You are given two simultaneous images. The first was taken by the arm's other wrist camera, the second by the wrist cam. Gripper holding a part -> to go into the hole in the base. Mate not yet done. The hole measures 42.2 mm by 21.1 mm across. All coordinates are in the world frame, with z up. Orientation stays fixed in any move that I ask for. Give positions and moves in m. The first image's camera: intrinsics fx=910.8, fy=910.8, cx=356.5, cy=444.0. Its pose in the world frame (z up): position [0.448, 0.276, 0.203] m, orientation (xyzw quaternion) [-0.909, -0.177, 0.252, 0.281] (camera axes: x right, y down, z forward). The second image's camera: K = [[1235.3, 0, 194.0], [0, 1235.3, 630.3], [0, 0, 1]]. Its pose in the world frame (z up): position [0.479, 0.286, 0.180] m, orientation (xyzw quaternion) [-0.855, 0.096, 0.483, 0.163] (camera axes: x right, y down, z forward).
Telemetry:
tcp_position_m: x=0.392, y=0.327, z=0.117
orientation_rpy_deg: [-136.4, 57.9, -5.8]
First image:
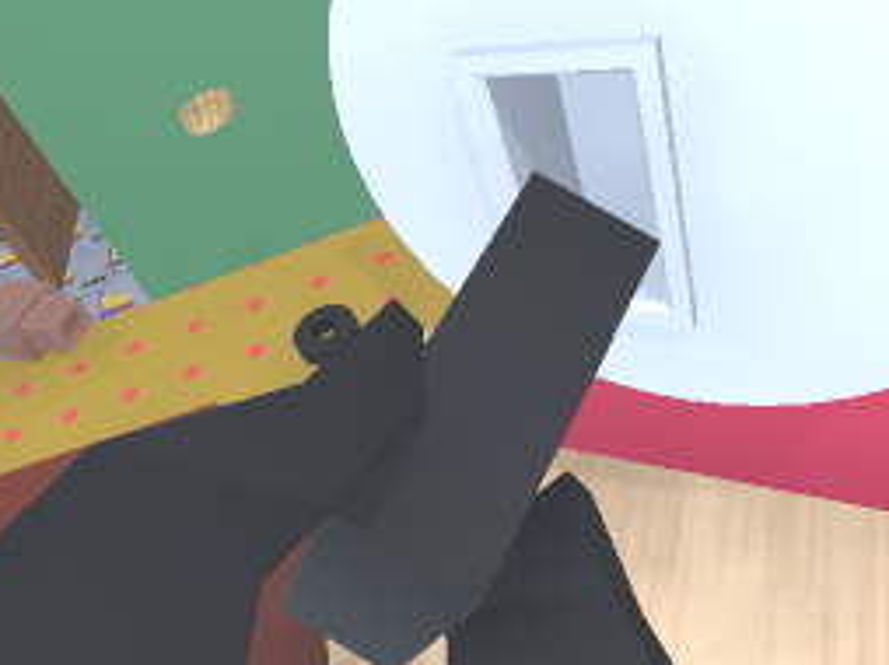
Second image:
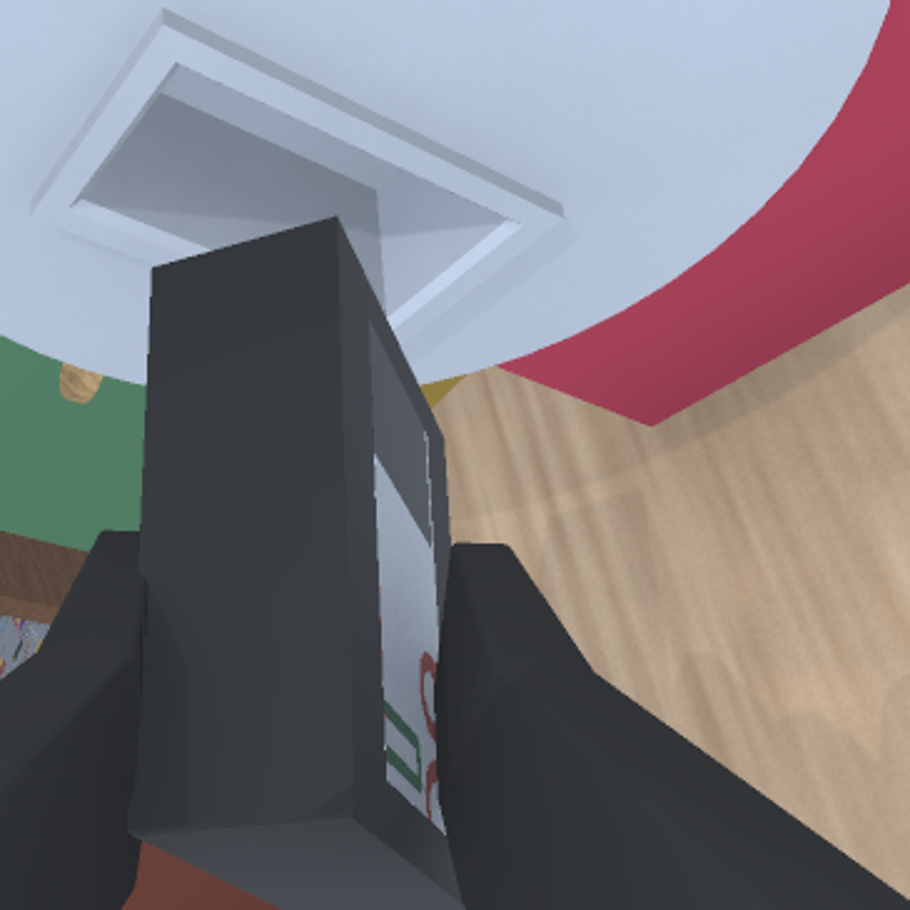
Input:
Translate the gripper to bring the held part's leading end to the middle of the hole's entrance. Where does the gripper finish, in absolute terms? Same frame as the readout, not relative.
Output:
x=0.391, y=0.346, z=0.117
